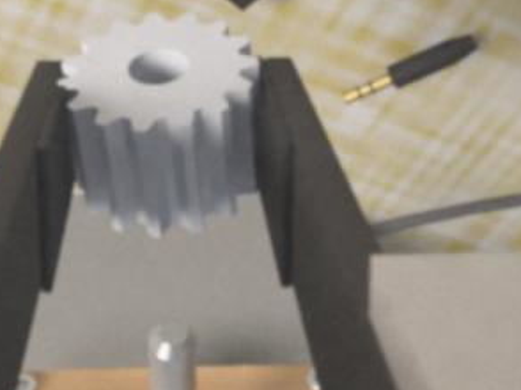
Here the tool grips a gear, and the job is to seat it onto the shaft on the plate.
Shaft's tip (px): (172, 333)
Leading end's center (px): (170, 168)
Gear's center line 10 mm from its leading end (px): (164, 116)
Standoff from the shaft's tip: 40.3 mm
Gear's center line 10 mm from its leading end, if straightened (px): (170, 118)
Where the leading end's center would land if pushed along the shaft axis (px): (171, 336)
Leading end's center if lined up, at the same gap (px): (171, 165)
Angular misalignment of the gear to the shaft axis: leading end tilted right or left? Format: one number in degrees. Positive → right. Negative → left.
5
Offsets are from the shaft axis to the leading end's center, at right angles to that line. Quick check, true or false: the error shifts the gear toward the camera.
True
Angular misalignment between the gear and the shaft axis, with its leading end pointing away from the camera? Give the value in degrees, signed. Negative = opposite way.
-3
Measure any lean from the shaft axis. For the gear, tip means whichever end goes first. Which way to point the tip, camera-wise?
Away from the camera.
